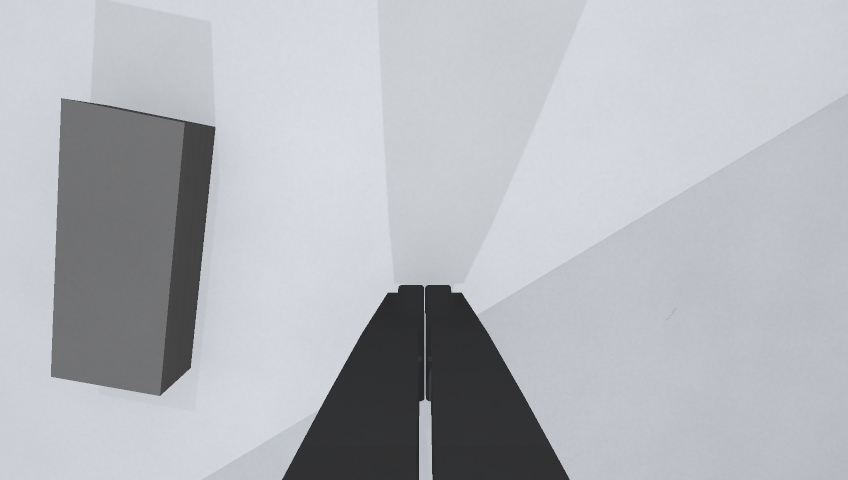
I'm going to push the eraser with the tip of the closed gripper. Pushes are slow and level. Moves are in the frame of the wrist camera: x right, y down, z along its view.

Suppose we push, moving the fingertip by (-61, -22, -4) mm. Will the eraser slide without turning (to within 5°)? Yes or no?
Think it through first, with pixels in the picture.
The push goes from (424, 304) to (107, 193).
In the picture, it goes mostly left.
The center of mass is at (134, 250). Projected to the push's height, it's at (138, 249).
The push's line passes above the center of mass.
Pushing left, above the center of mass, turns it counterclockwise.
Answer: No

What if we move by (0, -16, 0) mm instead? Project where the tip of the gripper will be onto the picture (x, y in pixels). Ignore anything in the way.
(424, 224)
